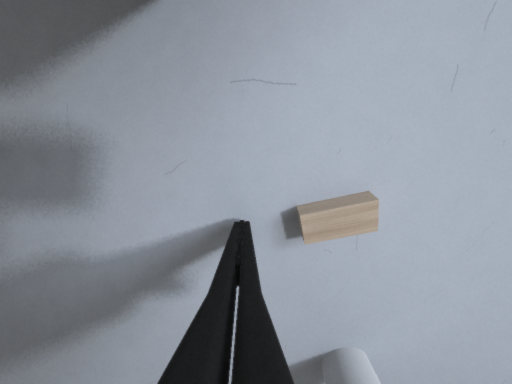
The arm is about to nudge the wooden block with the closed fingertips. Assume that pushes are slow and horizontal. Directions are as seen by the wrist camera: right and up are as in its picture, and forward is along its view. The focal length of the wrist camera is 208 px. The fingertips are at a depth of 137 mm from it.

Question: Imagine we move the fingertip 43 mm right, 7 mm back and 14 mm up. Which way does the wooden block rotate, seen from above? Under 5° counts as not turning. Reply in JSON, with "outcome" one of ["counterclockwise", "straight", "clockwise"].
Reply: {"outcome": "clockwise"}

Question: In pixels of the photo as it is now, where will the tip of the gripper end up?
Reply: (310, 208)

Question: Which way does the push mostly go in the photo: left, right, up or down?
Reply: right

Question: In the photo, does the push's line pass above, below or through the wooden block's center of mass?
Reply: Above it

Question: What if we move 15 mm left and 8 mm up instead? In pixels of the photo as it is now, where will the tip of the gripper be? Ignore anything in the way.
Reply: (219, 217)
